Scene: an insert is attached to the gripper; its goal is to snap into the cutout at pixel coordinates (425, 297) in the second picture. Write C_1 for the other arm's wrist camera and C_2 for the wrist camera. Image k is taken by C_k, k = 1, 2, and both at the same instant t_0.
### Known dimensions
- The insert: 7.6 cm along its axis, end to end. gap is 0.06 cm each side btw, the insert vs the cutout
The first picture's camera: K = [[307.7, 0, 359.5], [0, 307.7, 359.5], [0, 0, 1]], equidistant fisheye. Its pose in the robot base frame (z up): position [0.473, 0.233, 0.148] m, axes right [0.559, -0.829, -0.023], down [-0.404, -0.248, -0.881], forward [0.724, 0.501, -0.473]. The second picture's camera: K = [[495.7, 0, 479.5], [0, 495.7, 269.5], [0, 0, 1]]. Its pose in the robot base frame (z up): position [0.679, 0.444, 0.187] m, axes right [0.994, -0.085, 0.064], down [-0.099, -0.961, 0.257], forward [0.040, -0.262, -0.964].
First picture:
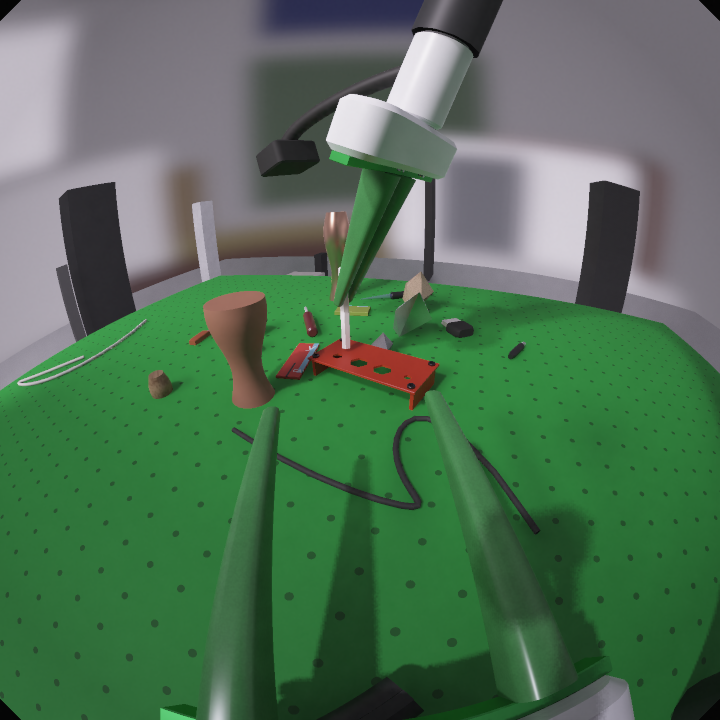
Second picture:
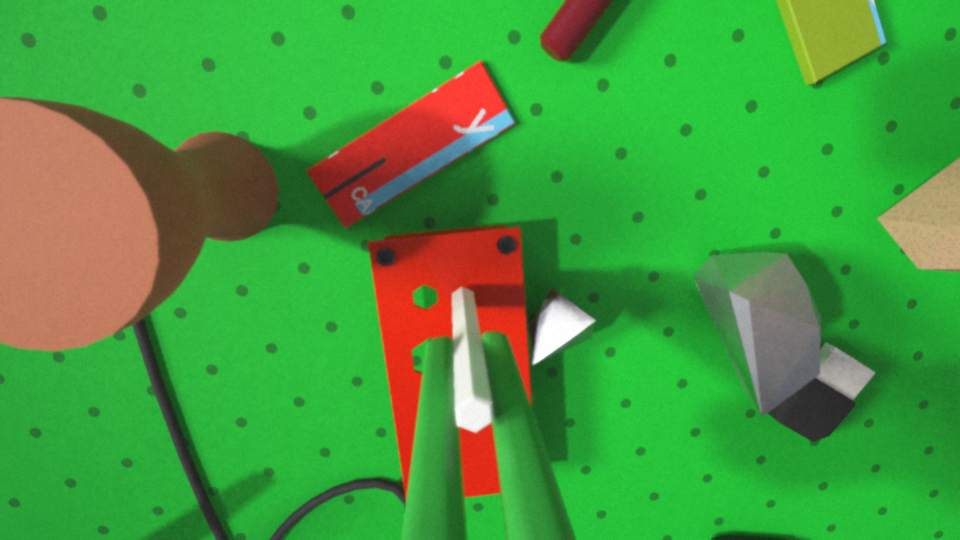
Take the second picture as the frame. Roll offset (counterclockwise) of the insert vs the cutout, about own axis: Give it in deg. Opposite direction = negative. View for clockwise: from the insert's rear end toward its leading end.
0
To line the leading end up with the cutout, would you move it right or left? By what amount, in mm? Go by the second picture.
left, 13 mm
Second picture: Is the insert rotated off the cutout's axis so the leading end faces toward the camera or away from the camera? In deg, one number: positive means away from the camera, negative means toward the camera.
0
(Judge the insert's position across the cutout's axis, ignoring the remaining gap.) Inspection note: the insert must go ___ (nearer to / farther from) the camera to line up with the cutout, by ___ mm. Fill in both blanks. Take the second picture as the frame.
Farther from, 1 mm
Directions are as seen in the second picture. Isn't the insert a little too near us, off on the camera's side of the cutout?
Yes
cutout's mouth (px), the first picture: (337, 355)
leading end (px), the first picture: (346, 347)
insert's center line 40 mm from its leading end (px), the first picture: (344, 307)
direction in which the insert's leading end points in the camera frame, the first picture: [0.02, 0.88, 0.47]
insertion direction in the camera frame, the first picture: [0.02, 0.88, 0.47]
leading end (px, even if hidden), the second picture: (463, 297)
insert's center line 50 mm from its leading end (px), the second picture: (469, 360)
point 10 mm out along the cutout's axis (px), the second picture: (424, 307)
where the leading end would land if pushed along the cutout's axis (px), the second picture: (462, 295)
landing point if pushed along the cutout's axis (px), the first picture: (346, 350)
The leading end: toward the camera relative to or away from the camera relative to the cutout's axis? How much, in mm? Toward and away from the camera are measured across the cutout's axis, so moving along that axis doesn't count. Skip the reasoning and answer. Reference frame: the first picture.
away, 10 mm
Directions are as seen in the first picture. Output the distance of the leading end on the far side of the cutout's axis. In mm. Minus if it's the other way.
10
